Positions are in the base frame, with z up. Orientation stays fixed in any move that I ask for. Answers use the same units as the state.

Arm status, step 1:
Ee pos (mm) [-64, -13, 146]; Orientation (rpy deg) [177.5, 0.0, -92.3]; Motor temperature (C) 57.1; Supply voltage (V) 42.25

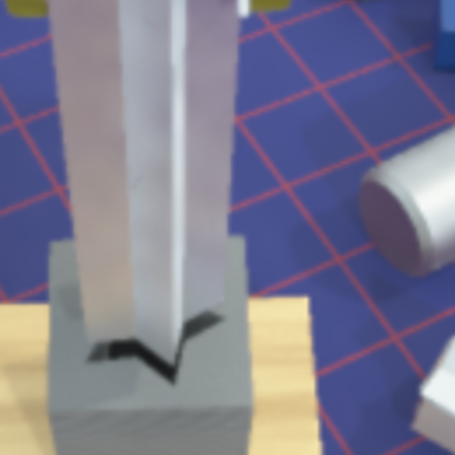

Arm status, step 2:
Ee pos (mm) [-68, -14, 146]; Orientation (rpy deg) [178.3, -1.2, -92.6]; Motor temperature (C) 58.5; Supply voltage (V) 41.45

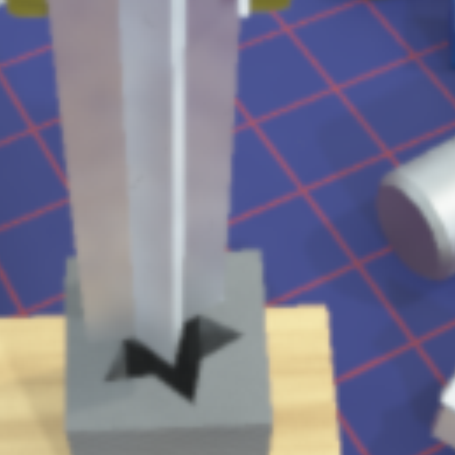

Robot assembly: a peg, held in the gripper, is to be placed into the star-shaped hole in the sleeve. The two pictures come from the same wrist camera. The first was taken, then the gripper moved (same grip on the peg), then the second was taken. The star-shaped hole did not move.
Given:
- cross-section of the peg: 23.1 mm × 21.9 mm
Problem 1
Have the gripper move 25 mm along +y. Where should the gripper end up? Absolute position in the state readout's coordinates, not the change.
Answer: [-68, 11, 146]
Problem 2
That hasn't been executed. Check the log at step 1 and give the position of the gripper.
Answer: [-64, -13, 146]
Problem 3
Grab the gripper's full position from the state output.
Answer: [-68, -14, 146]
